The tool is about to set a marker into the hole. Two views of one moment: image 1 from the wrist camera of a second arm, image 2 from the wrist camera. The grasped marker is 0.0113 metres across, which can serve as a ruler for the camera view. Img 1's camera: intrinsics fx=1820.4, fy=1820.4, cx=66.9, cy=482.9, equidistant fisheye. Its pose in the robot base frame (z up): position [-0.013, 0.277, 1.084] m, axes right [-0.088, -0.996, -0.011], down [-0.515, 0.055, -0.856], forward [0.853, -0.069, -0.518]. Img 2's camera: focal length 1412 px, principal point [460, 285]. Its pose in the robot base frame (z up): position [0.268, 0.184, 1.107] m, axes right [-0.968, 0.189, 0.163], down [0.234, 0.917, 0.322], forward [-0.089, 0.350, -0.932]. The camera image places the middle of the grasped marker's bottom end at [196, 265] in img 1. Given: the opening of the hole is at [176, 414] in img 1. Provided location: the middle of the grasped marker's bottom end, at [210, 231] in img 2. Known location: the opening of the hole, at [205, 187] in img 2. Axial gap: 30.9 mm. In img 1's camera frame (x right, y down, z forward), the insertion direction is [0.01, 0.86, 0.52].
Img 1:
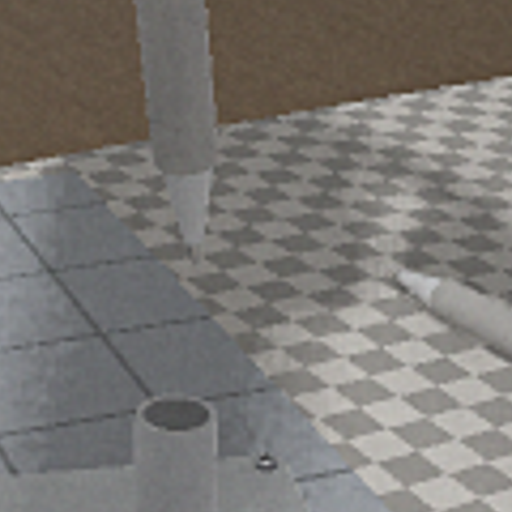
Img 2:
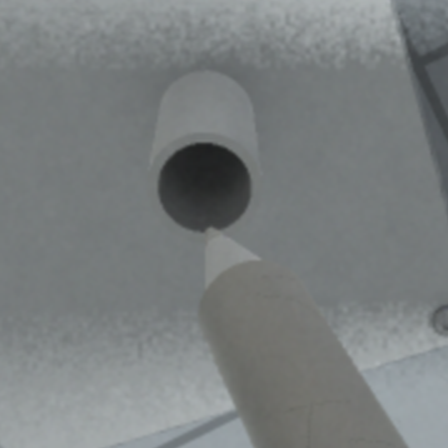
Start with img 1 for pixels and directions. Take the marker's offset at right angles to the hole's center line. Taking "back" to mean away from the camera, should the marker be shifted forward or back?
back

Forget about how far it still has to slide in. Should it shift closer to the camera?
No

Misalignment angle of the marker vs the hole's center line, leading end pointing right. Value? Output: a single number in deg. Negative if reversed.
6

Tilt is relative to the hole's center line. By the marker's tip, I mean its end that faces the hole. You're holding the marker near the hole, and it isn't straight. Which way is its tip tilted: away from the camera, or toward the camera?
away

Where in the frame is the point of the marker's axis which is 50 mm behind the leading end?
[171, 16]

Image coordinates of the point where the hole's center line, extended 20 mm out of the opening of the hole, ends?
[178, 317]

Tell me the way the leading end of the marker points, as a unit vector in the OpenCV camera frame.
[0.12, 0.74, 0.66]

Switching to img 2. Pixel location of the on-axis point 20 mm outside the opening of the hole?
[204, 230]

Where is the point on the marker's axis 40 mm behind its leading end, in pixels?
[297, 390]

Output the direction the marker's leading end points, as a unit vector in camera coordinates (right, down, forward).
[-0.35, -0.39, 0.85]

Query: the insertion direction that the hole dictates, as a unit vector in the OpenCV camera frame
[-0.16, -0.32, 0.93]

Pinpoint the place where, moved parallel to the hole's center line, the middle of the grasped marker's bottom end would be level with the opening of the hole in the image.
[210, 165]

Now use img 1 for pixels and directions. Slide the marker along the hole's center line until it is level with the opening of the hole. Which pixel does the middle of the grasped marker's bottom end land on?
[192, 417]

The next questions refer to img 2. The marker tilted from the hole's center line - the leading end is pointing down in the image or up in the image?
Up

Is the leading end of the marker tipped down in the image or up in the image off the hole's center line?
Up
